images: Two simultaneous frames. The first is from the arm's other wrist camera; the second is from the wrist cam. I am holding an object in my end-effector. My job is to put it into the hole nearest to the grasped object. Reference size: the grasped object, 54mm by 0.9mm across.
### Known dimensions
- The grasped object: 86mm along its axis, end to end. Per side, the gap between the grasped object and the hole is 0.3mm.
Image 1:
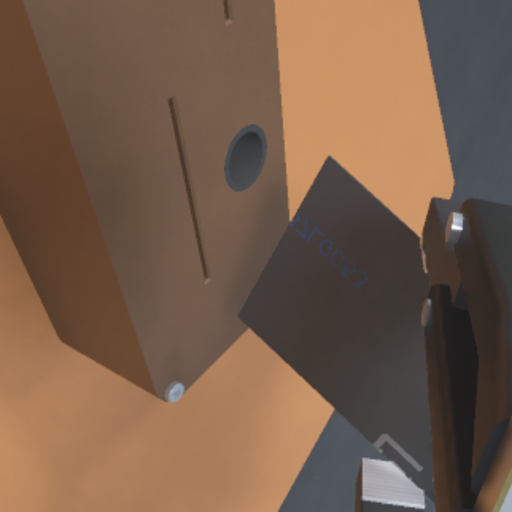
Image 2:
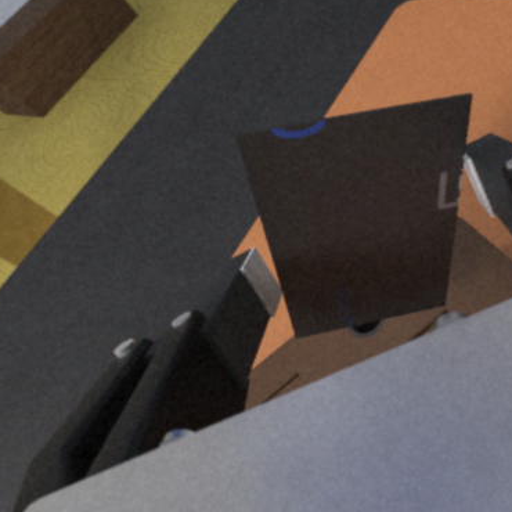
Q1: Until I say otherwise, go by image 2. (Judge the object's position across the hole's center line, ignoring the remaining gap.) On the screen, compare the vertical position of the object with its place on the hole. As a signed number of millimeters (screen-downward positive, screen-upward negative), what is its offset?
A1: -2.2 mm
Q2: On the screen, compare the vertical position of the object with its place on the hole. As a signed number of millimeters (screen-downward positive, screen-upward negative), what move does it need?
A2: +2.2 mm
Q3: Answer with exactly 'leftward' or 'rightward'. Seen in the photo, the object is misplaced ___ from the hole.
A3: rightward
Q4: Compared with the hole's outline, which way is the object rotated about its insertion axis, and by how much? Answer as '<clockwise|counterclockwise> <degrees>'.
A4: clockwise 19
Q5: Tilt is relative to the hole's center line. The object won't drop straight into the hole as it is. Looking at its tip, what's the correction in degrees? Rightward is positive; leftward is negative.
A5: +20°
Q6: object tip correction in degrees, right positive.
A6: 20
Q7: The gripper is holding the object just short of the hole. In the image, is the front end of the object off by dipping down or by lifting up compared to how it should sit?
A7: down
